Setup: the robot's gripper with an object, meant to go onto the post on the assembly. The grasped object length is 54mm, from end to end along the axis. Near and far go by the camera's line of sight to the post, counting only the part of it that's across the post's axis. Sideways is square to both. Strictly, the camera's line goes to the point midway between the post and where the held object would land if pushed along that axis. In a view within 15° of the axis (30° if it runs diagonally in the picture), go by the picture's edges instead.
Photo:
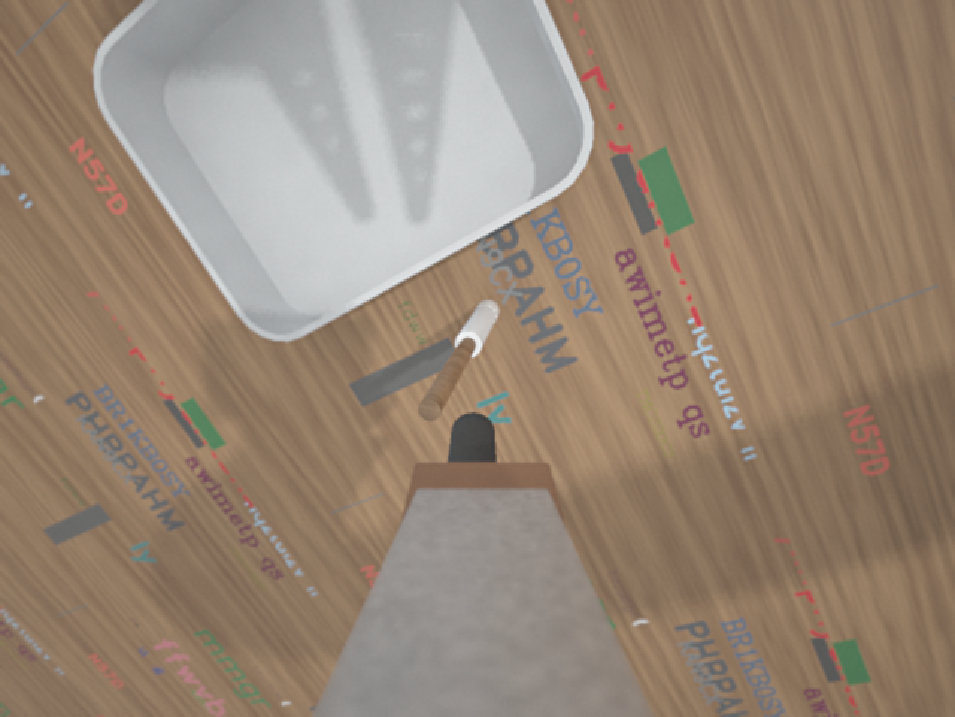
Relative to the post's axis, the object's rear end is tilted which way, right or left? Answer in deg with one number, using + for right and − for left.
8.1
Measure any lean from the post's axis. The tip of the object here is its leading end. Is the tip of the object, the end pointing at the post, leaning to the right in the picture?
No
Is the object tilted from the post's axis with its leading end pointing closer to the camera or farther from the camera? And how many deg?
Farther, 4.2°
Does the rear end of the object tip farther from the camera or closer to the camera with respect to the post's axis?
Closer
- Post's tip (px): (429,410)
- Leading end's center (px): (473,431)
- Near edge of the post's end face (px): (433,400)
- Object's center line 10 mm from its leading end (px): (472,457)
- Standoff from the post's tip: 0.29 cm
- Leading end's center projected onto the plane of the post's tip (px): (475,425)
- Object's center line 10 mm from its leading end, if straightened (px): (464,457)
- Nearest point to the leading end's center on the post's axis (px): (425,416)
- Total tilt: 9.1°
